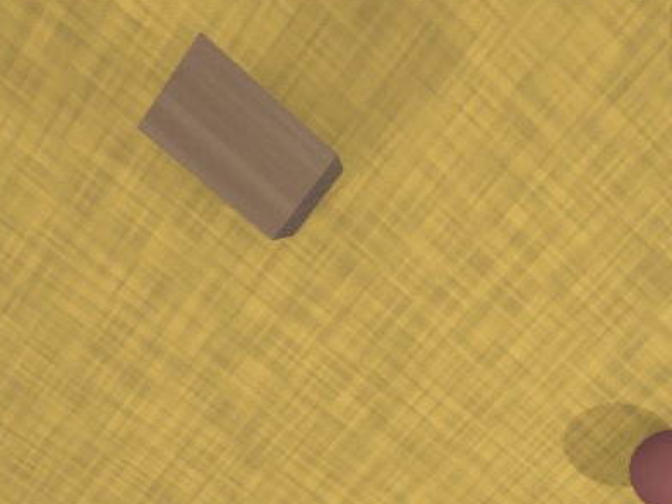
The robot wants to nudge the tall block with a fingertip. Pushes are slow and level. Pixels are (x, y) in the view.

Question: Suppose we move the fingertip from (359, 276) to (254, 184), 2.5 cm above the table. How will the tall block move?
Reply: It slides, and turns clockwise by about 45° (seen from above).
